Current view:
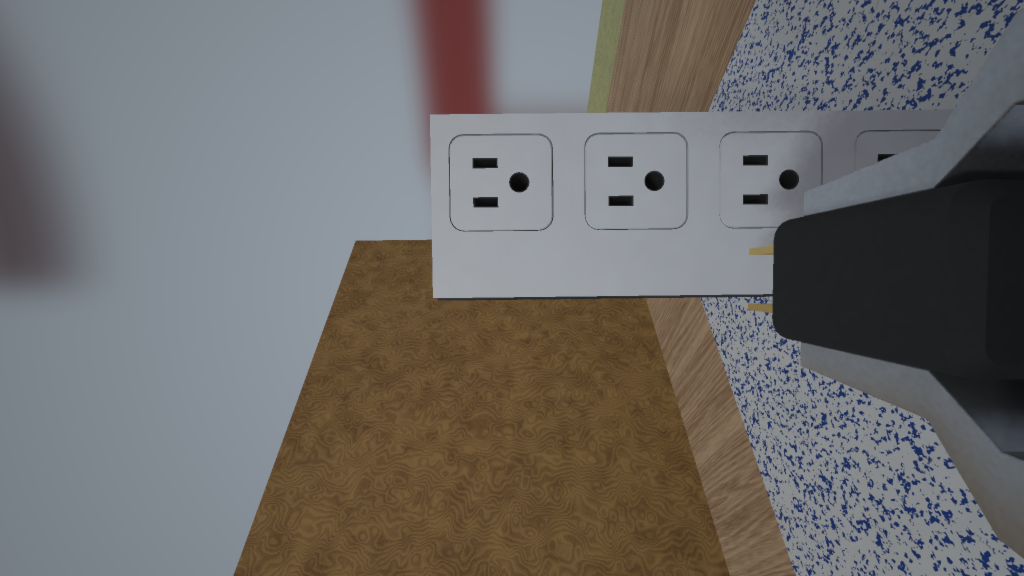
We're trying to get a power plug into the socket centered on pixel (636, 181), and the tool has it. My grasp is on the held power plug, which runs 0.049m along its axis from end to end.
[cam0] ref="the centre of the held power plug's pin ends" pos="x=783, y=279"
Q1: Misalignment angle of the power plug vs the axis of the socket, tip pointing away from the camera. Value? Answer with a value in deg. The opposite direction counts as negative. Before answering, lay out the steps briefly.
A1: If it were straight, the power plug would be seen about 35° from end-on
It's seen about 35° from end-on
Its back end leans 35 - 35 = 0°
Answer: 0
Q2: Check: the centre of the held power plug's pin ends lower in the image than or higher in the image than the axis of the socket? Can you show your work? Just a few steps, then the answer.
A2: Tip at x=783, y=279, socket at x=636, y=181
Gap along the axis ≈ 38.0 mm
Pushed straight in, it lands at x=702, y=279
Its miss has a component of 113.0 px down in the image
Scale that way ≈ 3.05 px/mm
Offset = 113.0 / 3.05 = 37.0 mm
Answer: lower
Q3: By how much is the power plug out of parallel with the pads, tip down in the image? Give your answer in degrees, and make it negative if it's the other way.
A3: 0
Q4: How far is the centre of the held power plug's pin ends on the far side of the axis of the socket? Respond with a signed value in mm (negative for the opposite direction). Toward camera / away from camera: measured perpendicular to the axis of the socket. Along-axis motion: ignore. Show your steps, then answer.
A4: Tip at x=783, y=279, socket at x=636, y=181
Gap along the axis ≈ 38.0 mm
Pushed straight in, it lands at x=702, y=279
Its miss has a component of 36.7 px away from the camera
Scale that way ≈ 3.06 px/mm
Offset = 36.7 / 3.06 = 12.0 mm
Answer: +12.0
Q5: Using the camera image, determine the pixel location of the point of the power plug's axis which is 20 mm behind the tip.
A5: x=859, y=279
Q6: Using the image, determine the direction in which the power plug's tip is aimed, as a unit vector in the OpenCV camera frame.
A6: [-0.01, -0.02, 1.00]
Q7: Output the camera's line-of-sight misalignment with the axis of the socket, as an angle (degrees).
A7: 22 degrees
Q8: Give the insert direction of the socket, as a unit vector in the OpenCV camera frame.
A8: [-0.01, -0.02, 1.00]
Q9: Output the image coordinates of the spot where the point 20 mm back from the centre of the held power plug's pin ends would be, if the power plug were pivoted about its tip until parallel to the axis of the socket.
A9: x=859, y=279
